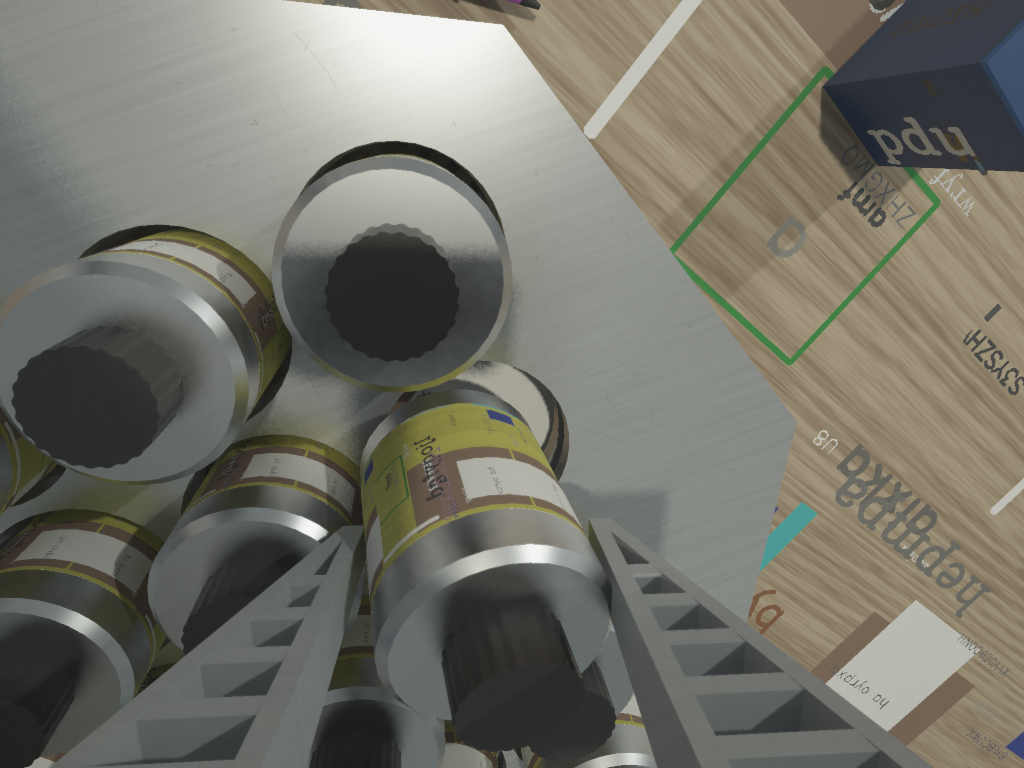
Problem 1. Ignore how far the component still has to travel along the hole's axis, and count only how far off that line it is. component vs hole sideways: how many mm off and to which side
7.5 mm, left
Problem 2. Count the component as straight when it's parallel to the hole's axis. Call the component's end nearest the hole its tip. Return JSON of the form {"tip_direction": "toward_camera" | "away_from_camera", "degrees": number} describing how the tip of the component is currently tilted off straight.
{"tip_direction": "toward_camera", "degrees": 9}
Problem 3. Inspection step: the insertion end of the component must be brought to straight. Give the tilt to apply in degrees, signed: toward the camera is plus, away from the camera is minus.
-9°
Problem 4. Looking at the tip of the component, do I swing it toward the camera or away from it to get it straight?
Away
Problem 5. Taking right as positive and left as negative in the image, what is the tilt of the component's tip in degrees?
-6°
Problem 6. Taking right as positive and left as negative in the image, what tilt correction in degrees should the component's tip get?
6°
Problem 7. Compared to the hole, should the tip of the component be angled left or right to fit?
Right.
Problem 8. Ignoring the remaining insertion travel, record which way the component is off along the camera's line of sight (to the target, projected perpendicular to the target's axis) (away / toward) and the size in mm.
Toward, 1.1 mm
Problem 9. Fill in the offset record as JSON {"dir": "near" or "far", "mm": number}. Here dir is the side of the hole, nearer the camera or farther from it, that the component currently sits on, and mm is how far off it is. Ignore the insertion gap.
{"dir": "near", "mm": 1.1}
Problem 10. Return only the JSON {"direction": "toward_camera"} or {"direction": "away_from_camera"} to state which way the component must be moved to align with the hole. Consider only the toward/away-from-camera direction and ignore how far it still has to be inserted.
{"direction": "away_from_camera"}
